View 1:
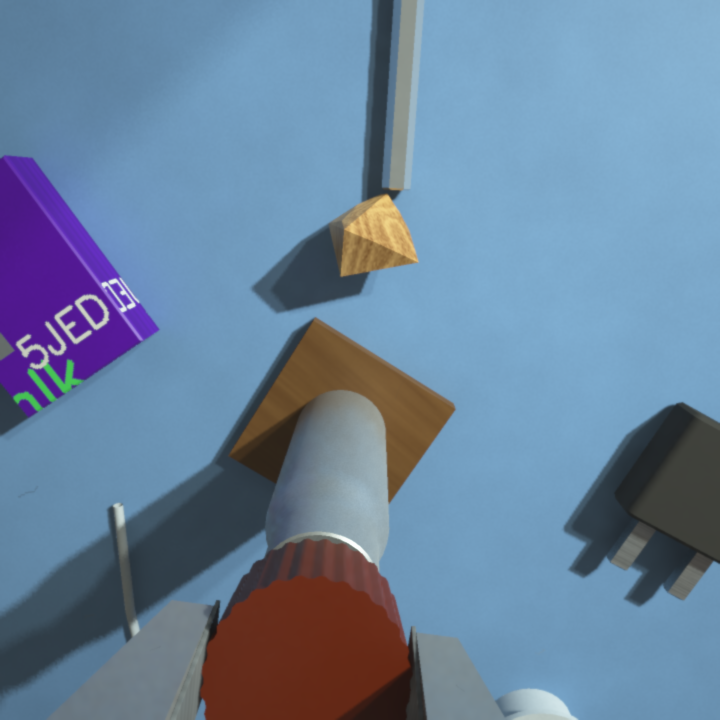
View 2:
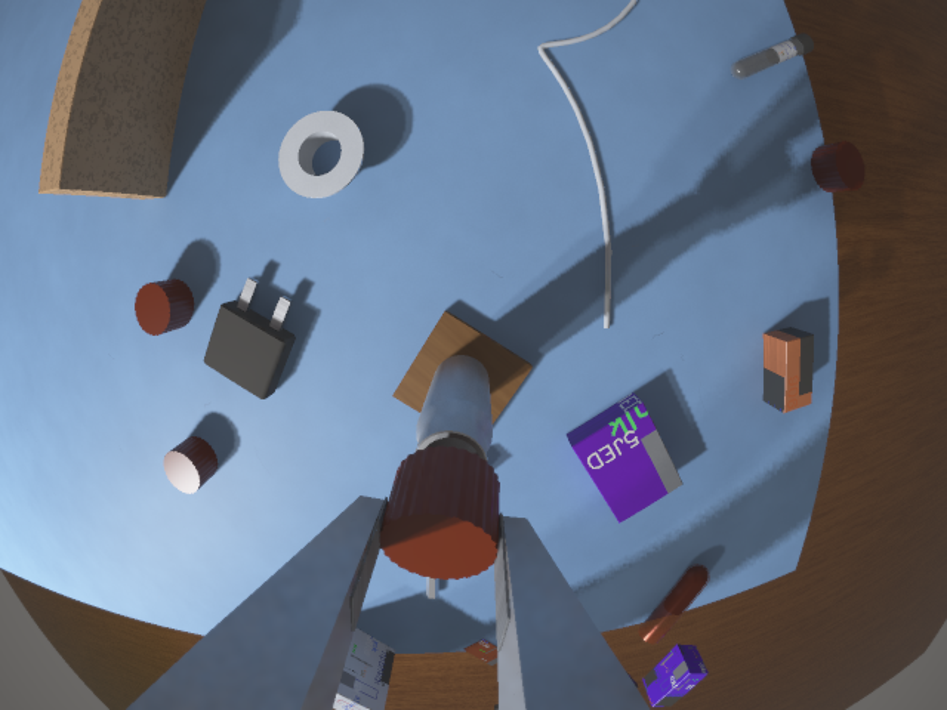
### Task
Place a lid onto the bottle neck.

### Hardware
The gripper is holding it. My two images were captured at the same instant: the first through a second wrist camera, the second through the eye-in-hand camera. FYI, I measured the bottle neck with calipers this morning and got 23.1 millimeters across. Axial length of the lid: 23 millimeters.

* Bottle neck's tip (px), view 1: (318,588)
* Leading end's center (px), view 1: (313,624)
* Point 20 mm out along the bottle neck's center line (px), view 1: (308,657)
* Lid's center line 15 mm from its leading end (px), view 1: (309,659)
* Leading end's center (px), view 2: (447,484)
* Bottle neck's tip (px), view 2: (450,465)
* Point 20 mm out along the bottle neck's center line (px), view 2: (445,500)
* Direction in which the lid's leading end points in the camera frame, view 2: [0.06, -0.49, 0.87]
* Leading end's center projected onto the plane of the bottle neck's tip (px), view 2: (450,465)
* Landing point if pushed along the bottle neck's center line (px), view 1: (318,587)
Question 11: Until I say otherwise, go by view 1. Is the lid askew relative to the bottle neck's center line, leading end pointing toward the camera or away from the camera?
Away
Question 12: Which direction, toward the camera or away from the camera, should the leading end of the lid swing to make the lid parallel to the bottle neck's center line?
Toward
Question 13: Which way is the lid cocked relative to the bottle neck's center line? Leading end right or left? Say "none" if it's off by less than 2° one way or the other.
none
